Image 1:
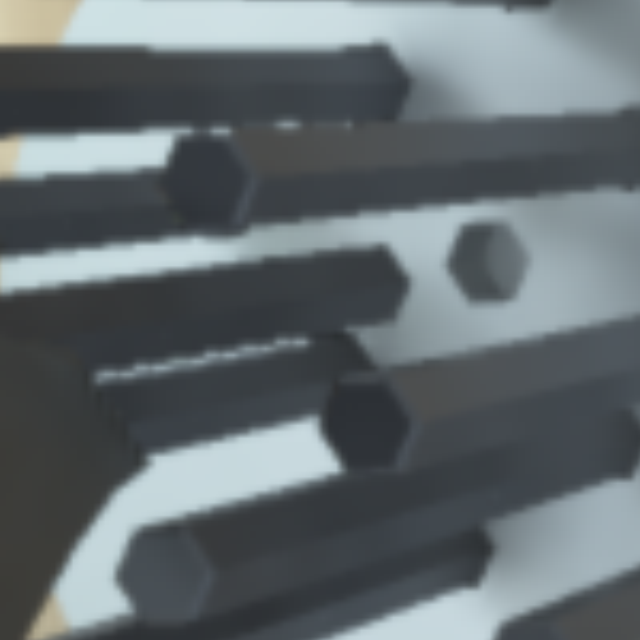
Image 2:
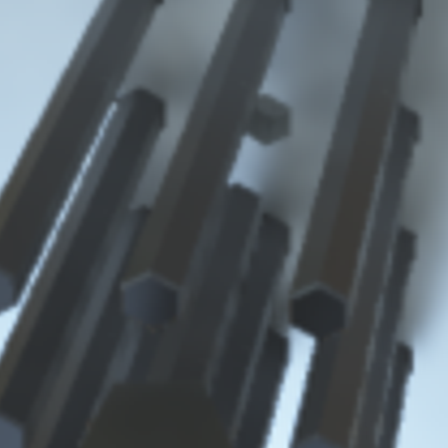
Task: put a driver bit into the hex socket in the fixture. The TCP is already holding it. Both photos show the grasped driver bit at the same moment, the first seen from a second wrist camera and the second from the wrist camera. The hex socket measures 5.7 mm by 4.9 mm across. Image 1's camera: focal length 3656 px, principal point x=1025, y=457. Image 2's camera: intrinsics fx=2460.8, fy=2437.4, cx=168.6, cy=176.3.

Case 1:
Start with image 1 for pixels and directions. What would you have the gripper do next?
It's lined up and straight, so guide it straight in.
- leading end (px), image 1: x=372, y=284
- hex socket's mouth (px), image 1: x=487, y=262
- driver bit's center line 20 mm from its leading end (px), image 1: x=211, y=309
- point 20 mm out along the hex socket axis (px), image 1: x=350, y=283
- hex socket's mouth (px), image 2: x=265, y=119
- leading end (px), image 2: x=237, y=205
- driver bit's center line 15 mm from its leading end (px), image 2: x=210, y=287
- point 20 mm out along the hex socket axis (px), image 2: x=233, y=217
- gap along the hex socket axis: 17.2 mm
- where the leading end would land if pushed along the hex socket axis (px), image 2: x=265, y=122
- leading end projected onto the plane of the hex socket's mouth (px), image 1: x=489, y=266
